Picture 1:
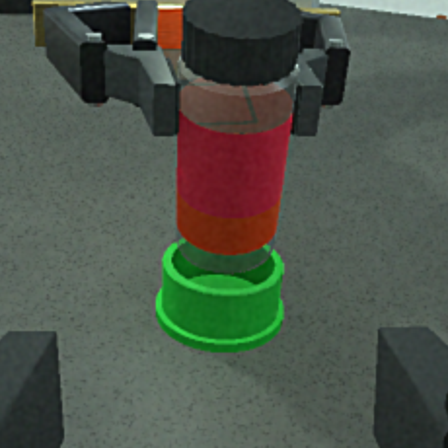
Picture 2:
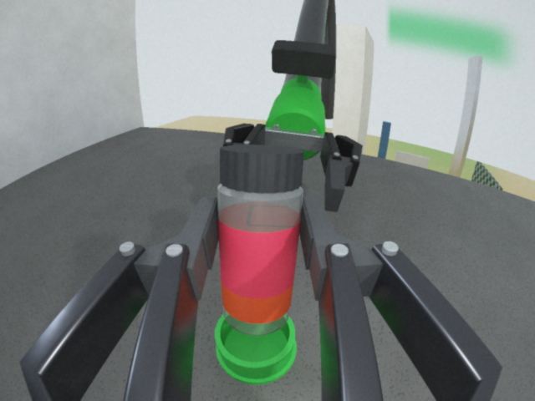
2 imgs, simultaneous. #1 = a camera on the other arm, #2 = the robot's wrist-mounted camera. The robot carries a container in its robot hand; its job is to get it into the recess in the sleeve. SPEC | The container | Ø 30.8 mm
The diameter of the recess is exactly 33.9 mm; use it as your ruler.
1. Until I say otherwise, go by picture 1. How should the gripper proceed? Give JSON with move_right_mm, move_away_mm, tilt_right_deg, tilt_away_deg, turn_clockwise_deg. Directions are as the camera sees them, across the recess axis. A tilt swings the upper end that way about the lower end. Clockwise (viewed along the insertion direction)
{"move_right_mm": 0.0, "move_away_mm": 4.6, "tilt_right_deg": 0, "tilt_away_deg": 12, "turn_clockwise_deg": 0}
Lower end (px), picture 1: [224, 243]
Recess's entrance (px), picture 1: [223, 260]
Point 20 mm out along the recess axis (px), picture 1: [228, 206]
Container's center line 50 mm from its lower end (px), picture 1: [235, 103]
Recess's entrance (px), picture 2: [254, 331]
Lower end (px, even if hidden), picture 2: [256, 314]
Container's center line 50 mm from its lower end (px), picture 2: [259, 216]
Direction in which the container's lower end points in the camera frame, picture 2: [-0.05, 0.95, 0.31]
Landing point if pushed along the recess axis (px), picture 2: [256, 323]
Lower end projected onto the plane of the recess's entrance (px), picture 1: [222, 268]
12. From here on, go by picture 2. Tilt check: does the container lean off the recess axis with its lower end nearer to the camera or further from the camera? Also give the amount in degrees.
Nearer, 11°
